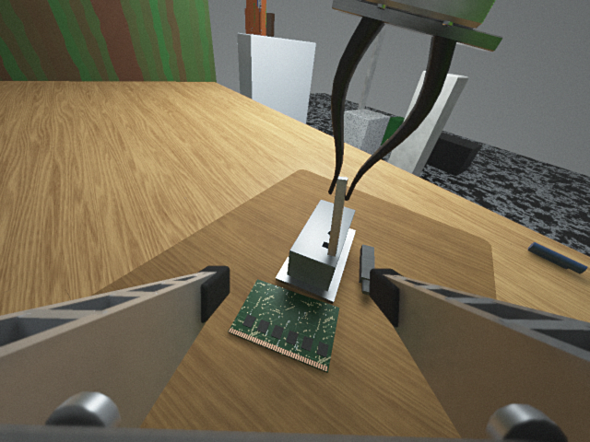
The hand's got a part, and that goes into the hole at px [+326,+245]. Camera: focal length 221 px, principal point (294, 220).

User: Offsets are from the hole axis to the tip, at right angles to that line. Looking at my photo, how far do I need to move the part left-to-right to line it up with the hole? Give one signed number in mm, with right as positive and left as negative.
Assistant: -8 mm

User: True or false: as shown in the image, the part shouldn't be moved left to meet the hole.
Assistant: False

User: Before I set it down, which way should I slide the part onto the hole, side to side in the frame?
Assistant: Left

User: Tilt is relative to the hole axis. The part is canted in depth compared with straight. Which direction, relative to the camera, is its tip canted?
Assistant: Toward the camera

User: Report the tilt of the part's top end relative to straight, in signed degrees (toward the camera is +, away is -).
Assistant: -12°

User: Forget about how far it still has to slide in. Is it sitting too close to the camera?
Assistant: Yes

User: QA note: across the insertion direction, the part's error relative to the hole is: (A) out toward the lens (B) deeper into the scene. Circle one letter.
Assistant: A

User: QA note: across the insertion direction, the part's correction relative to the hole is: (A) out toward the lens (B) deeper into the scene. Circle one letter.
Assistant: B

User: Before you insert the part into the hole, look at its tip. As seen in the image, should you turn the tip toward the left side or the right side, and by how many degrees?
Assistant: The left side, 7 degrees

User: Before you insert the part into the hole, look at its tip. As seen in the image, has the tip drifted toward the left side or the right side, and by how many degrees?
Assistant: The right side, 7 degrees

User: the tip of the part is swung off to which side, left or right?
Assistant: right
